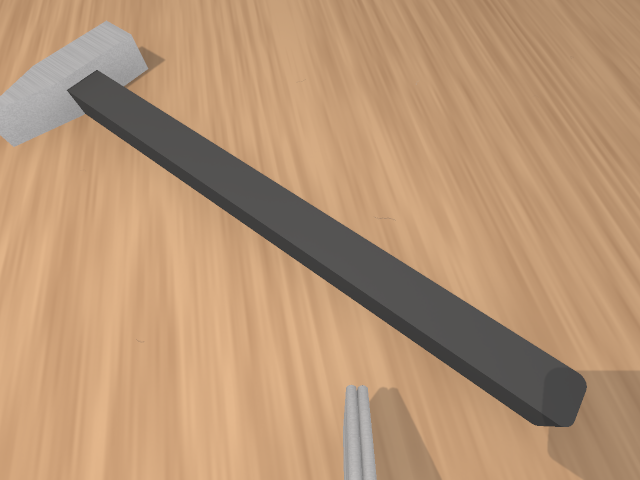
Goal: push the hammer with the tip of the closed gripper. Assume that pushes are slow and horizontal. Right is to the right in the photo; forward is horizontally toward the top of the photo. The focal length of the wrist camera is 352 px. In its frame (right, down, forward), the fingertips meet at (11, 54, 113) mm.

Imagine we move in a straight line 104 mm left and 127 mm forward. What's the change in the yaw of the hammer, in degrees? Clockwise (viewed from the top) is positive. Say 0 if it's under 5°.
-12

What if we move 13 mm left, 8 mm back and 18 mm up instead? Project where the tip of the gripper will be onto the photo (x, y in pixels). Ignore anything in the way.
(310, 442)

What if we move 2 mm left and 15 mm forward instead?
(347, 359)

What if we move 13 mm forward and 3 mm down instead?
(352, 369)

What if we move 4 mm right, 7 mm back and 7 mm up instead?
(371, 433)

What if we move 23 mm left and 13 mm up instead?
(279, 408)
